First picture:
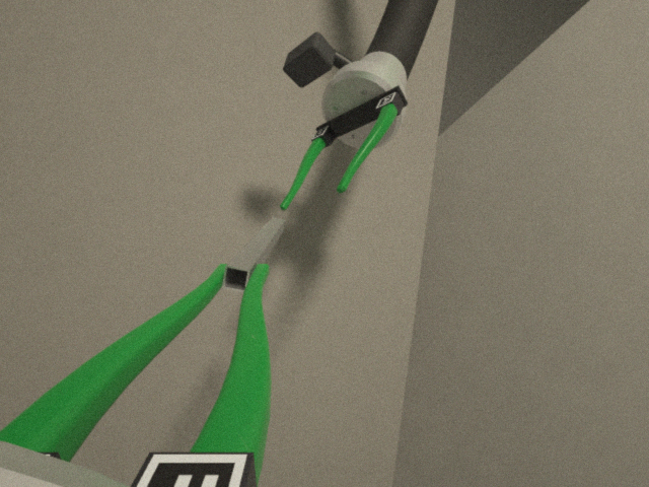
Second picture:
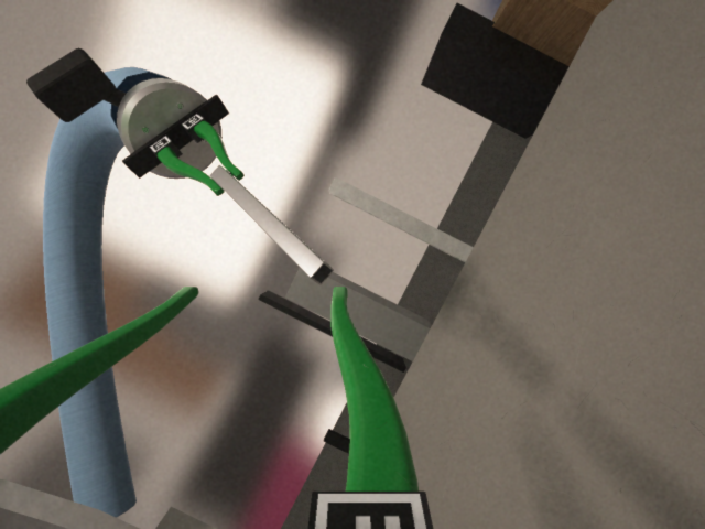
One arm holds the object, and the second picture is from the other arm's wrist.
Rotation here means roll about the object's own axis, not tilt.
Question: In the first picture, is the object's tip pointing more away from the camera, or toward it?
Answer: away
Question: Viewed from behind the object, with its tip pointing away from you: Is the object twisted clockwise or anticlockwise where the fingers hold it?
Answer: clockwise
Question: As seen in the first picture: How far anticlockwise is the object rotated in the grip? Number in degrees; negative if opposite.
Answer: -12
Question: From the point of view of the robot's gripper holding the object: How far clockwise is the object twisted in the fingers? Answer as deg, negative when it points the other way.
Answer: 12
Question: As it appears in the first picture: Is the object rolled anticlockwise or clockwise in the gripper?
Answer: clockwise
